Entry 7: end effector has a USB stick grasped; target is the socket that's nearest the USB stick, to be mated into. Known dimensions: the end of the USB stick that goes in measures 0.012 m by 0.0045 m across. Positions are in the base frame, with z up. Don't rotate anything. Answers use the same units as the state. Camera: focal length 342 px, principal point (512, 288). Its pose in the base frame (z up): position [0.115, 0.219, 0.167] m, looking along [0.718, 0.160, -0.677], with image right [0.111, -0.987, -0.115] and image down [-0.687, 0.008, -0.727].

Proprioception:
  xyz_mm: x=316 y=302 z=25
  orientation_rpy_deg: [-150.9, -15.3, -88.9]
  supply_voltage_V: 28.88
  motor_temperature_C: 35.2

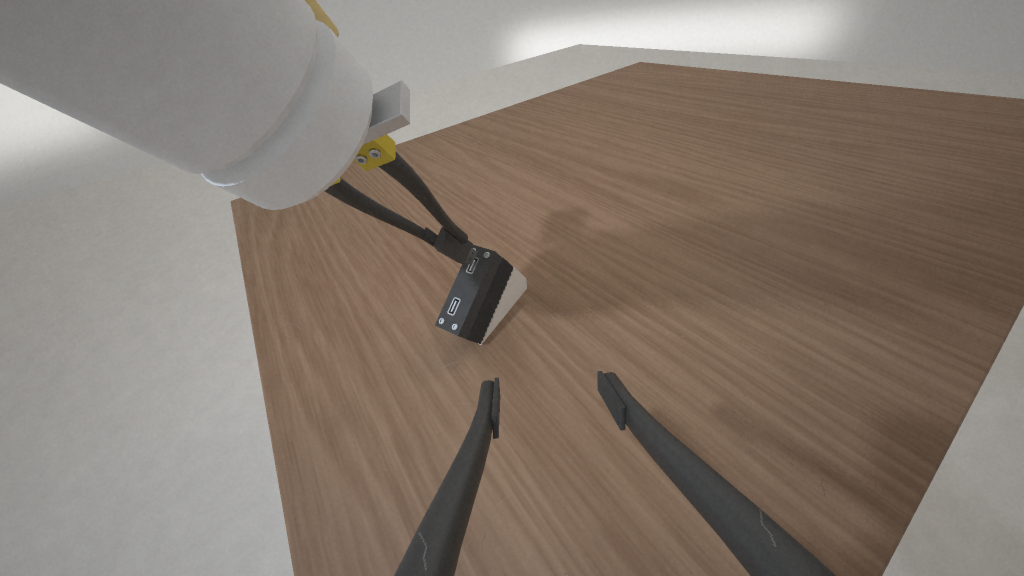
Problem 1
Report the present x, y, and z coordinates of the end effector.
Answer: x=316 y=302 z=25
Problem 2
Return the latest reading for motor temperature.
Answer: 35.2 C
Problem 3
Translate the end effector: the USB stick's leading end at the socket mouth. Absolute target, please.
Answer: x=313 y=303 z=19
